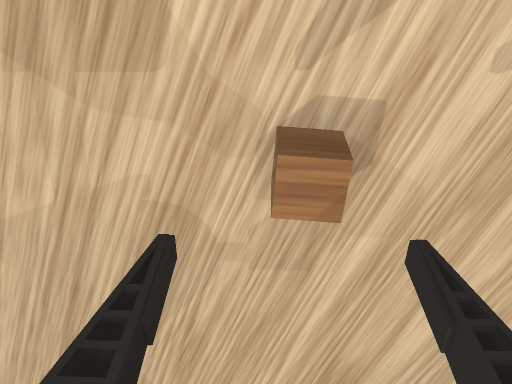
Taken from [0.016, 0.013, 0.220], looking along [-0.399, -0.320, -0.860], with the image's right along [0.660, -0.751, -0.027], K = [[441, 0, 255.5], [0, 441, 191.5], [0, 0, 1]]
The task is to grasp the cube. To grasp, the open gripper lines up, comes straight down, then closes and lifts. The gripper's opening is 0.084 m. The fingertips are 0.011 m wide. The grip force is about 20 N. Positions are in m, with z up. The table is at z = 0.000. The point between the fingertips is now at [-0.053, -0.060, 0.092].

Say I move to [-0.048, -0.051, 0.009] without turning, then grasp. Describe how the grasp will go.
It slips out as the fingers close.

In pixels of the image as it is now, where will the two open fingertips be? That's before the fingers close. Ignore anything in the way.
[197, 133] and [360, 136]
